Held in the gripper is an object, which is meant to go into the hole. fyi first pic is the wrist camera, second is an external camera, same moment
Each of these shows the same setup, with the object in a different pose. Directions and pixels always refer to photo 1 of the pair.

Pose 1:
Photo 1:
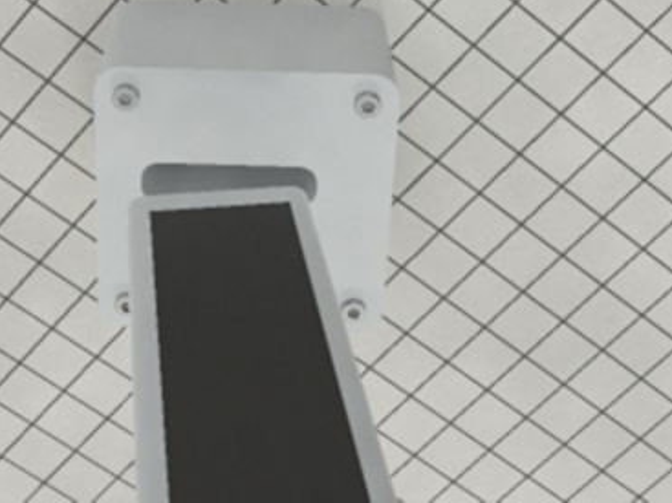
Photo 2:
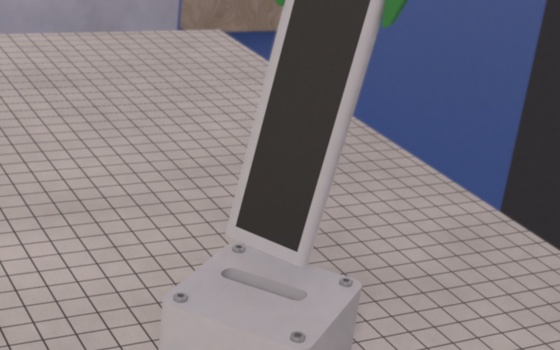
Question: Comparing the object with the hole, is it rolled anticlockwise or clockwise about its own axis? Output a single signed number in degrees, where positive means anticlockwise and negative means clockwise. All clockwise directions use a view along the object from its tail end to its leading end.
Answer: 2
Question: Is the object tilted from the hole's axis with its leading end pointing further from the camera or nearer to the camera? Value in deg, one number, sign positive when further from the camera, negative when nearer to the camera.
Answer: 2
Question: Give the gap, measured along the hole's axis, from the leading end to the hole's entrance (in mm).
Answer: 12.1

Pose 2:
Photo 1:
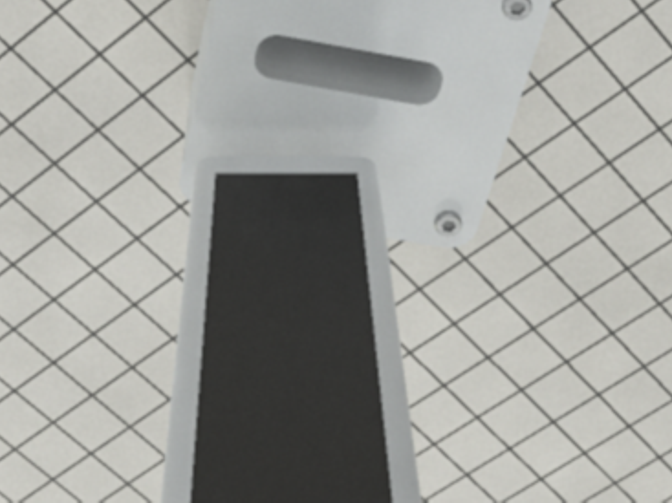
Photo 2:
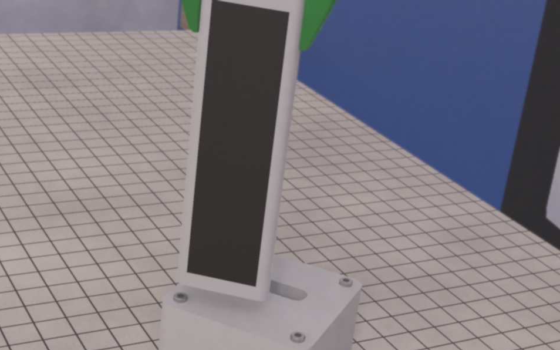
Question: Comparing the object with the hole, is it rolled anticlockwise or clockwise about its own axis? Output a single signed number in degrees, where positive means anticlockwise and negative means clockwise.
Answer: 12
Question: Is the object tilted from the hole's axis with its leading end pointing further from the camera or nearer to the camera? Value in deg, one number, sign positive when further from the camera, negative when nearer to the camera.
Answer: 0
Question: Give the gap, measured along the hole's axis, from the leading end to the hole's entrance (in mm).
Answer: 4.9

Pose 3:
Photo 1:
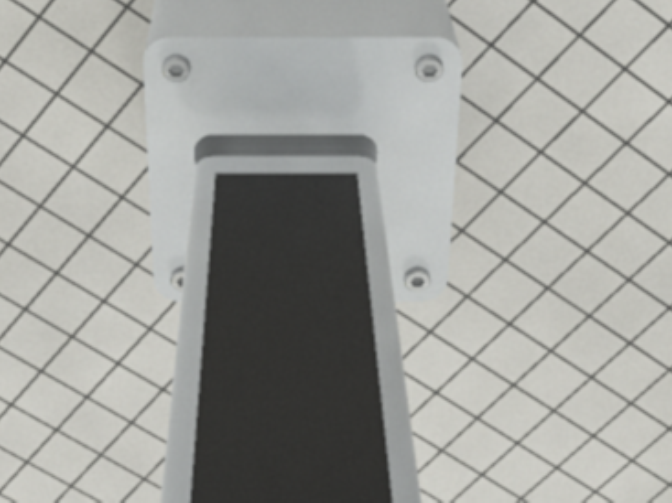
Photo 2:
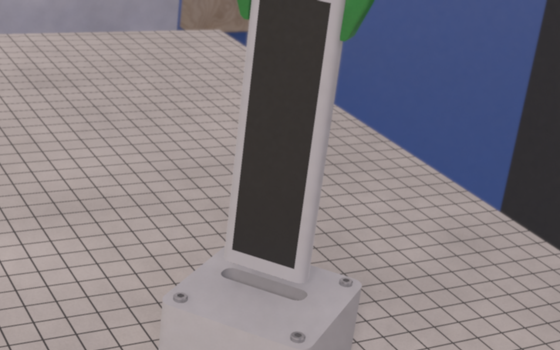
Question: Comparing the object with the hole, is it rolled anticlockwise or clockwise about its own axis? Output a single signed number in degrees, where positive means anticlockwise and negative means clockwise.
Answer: 0
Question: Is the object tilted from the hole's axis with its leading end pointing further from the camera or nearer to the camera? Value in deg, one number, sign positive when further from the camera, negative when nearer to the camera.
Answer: 0
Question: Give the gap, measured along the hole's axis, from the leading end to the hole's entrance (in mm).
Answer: 6.1

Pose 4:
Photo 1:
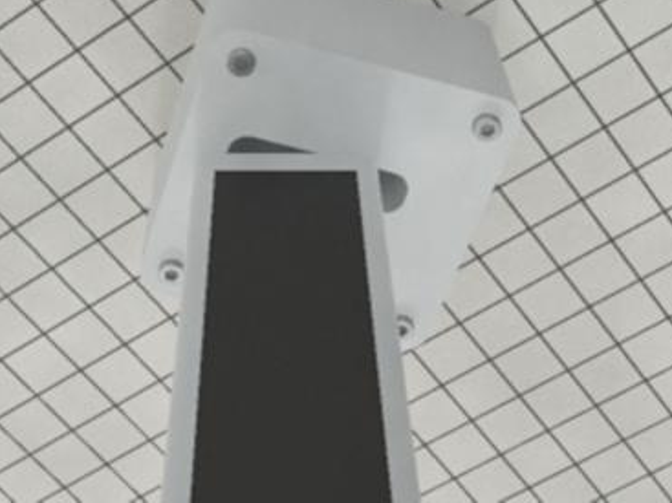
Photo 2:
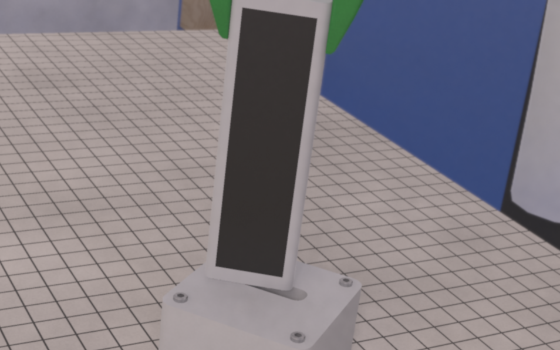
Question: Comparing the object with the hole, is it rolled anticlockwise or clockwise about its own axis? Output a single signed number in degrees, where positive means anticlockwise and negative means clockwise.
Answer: 17
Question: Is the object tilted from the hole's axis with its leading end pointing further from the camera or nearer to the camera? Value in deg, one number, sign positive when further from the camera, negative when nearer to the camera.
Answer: 0
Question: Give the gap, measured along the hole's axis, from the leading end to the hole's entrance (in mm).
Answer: 0.2

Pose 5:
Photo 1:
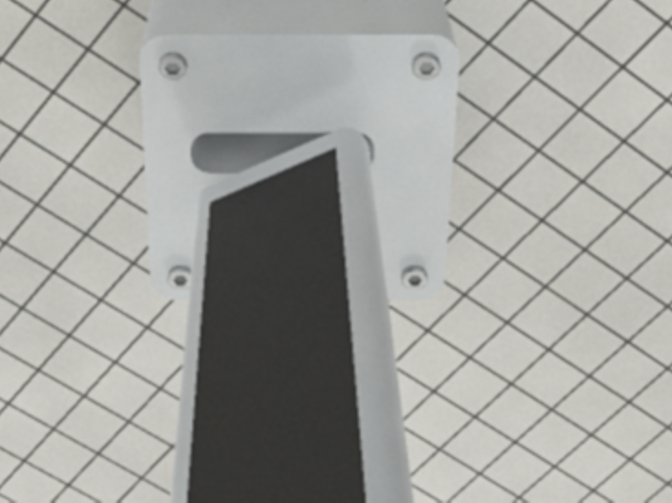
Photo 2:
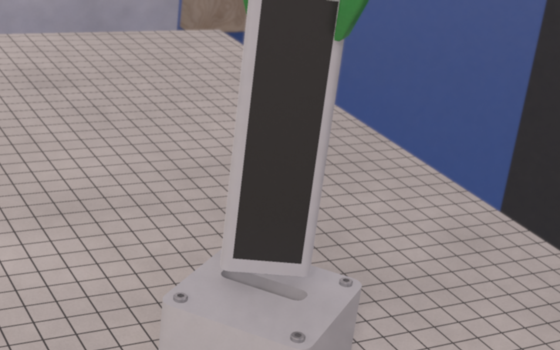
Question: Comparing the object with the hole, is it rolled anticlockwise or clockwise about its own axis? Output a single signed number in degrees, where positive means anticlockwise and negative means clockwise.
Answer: 27
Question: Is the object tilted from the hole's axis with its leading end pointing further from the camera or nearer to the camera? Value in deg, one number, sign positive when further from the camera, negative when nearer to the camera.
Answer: 0
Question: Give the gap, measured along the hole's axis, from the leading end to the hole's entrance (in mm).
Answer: 5.8
